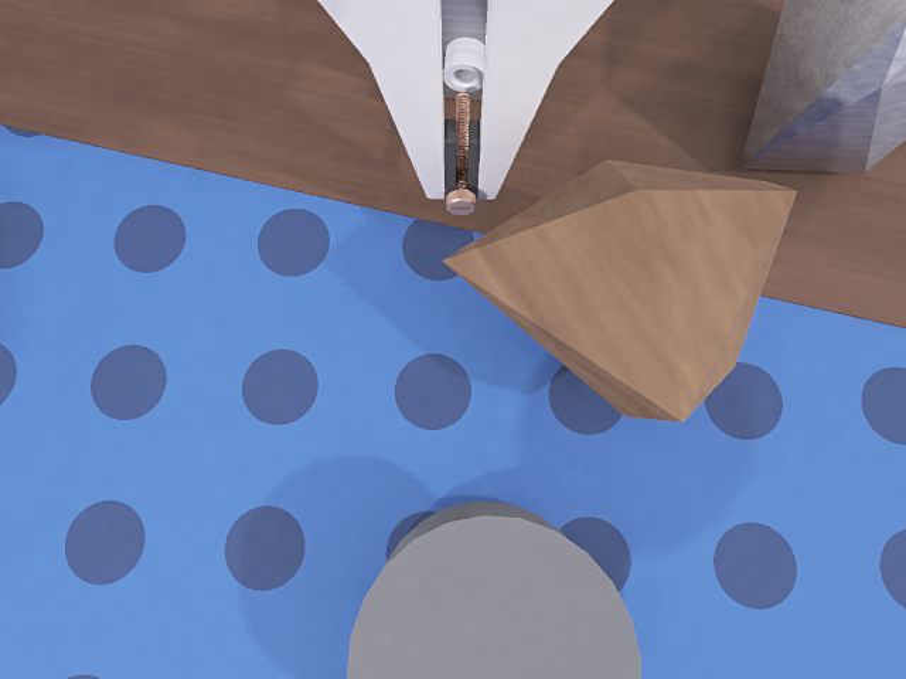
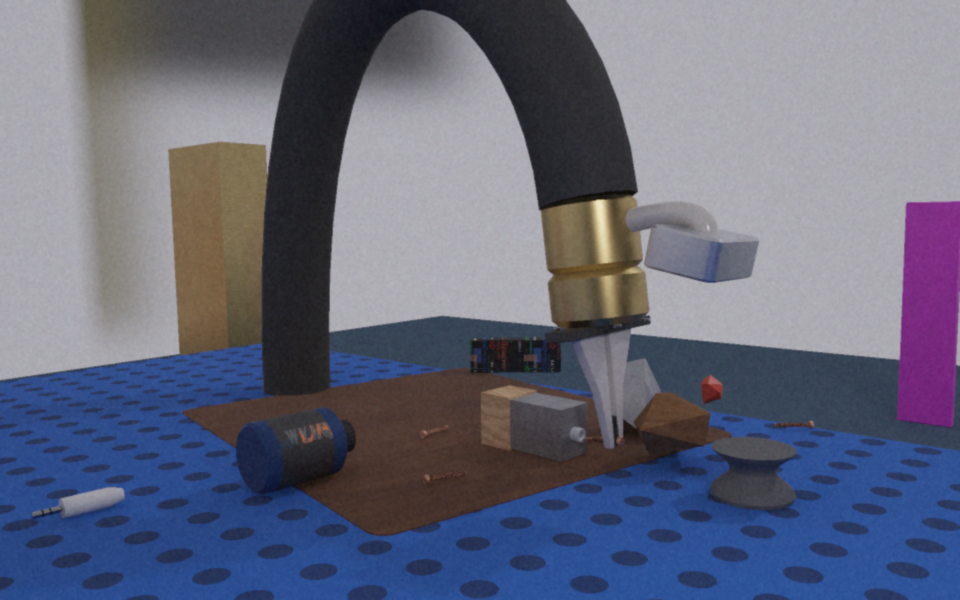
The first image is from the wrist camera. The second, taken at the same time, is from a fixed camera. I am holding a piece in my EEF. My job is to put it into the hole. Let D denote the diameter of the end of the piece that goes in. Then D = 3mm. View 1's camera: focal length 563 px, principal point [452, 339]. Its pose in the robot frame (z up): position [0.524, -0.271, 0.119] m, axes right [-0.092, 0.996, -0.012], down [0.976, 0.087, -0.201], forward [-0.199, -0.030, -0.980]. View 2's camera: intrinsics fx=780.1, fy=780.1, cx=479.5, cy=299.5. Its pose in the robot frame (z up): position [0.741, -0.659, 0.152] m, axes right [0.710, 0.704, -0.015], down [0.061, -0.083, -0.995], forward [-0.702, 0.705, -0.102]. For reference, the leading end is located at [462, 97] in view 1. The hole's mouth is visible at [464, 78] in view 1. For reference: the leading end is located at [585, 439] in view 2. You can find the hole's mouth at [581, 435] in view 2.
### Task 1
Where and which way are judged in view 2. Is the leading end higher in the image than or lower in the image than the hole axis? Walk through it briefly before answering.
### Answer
Leading end at [585, 439], hole at [581, 435]
Gap along the axis ≈ 3.0 mm
Pushed straight in, it lands at [581, 438]
Its miss has a component of 2.9 px toward the bottom of the picture
Scale that way ≈ 1.61 px/mm
Offset = 2.9 / 1.61 = 1.8 mm
Final answer: Lower
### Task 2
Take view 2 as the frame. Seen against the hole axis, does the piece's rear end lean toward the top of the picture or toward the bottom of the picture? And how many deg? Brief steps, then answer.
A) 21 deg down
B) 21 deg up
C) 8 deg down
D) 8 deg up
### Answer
Leading end at [585, 439]
20 mm back along its center line: [613, 440]
If it were straight, that would be at [612, 445]
The difference has a component of 4.8 px toward the top of the picture
At about 1.66 px/mm, that's 4.8 / 1.66 = 2.9 mm
Its rear end leans asin(2.9 / 20) = 8° that way, so its leading end points toward the bottom of the picture
Final answer: D
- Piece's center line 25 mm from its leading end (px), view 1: [461, 202]
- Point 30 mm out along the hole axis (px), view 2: [621, 444]
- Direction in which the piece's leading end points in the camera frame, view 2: [-0.75, 0.07, 0.65]
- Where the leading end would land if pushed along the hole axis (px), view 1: [464, 84]
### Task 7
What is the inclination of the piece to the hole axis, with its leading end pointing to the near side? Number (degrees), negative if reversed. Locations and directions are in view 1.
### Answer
-8
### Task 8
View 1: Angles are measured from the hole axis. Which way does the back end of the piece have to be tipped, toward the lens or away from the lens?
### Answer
Away from the lens
